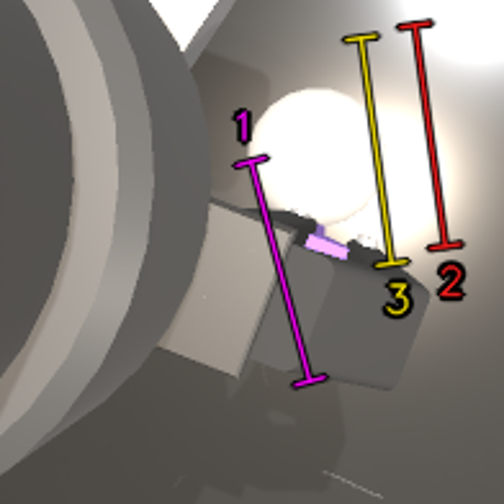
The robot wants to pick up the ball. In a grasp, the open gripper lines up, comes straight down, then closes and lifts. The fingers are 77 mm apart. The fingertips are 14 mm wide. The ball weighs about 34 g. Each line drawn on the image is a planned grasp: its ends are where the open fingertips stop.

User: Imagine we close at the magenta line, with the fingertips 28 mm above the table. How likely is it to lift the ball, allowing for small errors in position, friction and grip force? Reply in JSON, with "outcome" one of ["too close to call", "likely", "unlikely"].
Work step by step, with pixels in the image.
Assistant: Open fingertips: [251, 161] and [309, 381]
Way in: a finger hits the ball at [263, 154].
Answer: {"outcome": "unlikely"}
